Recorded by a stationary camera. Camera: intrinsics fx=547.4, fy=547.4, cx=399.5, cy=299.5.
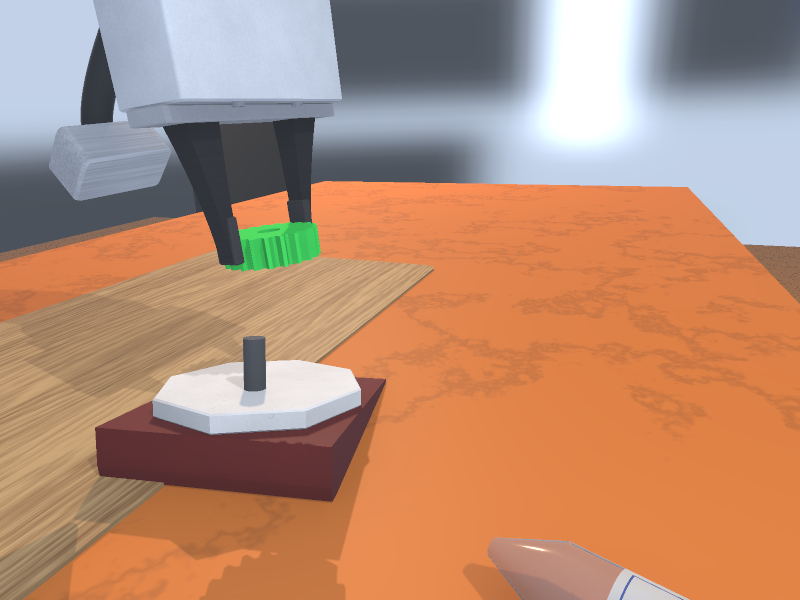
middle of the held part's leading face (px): [273, 258]
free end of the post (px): [254, 337]
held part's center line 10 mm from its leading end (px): [269, 236]
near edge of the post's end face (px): [253, 339]
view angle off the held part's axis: 79°
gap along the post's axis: 34.6 mm
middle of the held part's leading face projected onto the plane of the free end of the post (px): [274, 336]
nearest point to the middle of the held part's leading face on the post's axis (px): [252, 259]

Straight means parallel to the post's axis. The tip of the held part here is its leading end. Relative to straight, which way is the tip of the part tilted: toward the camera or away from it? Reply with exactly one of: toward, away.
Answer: away

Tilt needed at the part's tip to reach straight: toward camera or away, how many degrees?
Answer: Toward, 8°

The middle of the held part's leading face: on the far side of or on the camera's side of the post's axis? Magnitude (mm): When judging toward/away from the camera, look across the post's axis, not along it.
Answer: Can't tell exactly from this view: probably between 4.0 mm to the camera's side and 7.0 mm to the far side. I'd look again from closer, or from another side.

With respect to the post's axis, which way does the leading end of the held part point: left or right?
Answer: right
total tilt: 12°
